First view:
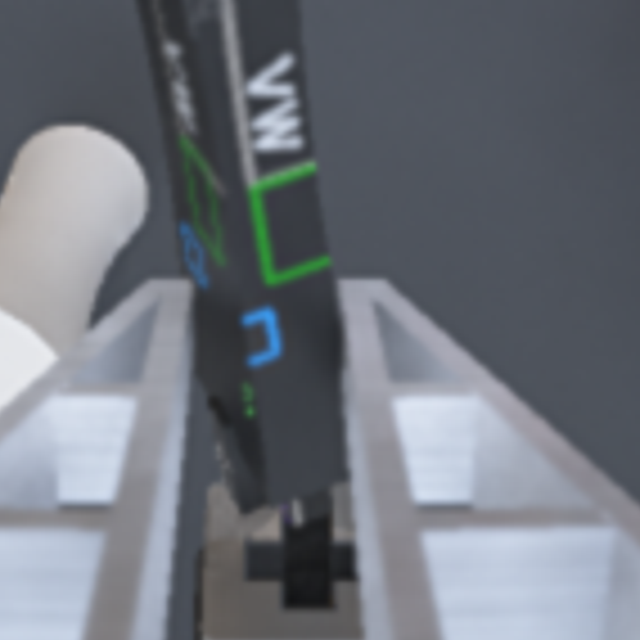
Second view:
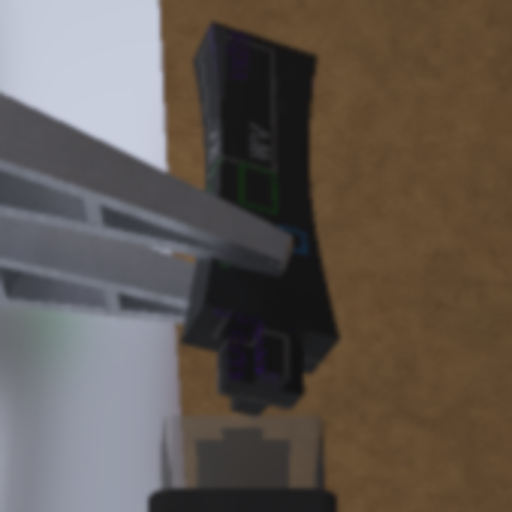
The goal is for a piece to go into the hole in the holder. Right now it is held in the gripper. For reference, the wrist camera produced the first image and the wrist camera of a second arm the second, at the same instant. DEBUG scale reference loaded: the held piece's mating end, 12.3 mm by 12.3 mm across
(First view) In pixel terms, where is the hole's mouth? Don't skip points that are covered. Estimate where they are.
(307, 559)
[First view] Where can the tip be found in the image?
(288, 480)
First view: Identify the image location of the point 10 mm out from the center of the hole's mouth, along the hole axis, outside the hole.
(309, 495)
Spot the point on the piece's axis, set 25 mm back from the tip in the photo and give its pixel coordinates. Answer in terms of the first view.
(258, 295)
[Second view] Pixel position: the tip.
(260, 395)
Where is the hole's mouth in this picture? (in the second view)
(243, 448)
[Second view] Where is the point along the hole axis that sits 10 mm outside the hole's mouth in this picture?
(243, 385)
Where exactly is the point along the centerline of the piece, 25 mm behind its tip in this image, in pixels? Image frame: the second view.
(258, 265)
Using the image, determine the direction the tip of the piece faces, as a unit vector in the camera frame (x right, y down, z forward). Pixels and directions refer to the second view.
[0.00, 0.87, -0.49]
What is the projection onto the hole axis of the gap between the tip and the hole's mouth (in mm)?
9.4
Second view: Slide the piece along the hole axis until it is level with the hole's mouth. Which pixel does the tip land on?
(261, 454)
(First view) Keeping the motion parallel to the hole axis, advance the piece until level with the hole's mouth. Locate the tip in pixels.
(288, 540)
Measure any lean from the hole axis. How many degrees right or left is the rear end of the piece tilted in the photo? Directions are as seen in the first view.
7° left.
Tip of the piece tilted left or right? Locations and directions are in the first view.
Right
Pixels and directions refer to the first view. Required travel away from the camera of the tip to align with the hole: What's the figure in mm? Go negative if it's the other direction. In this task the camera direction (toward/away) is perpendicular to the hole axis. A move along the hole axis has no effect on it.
-2.5
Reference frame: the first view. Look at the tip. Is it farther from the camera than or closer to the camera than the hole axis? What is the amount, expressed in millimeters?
2.5 mm farther
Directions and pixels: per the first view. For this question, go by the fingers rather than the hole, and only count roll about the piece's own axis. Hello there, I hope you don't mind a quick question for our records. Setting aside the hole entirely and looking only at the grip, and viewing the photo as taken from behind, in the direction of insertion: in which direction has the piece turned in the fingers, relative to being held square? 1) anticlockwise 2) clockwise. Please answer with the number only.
1
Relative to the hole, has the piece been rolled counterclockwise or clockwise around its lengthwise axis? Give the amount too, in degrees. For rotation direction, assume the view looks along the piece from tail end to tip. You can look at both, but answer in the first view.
23 degrees counterclockwise
